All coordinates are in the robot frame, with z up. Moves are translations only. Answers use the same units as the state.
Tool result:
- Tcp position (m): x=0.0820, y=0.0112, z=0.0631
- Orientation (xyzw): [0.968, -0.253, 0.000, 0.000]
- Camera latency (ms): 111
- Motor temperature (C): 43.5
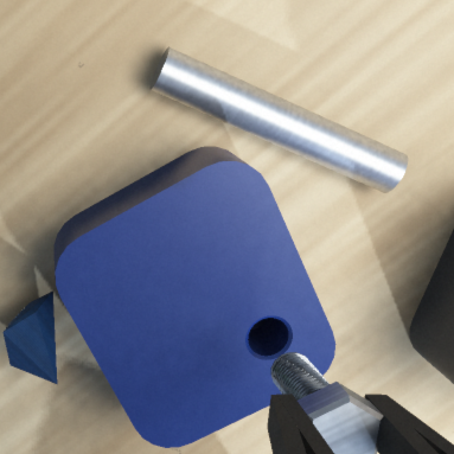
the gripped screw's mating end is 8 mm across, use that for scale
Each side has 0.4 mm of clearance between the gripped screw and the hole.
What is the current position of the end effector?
x=0.0820, y=0.0112, z=0.0631
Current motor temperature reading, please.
43.5 C
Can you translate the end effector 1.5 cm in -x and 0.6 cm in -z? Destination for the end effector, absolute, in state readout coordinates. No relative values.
x=0.0670, y=0.0112, z=0.0571
